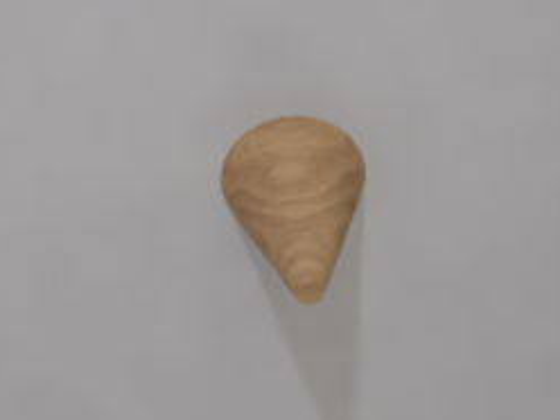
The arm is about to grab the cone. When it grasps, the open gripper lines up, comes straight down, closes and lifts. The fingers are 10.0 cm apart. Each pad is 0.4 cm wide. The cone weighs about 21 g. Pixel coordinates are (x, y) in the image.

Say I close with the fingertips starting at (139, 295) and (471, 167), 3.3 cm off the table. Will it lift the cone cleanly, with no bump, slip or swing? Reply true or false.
true
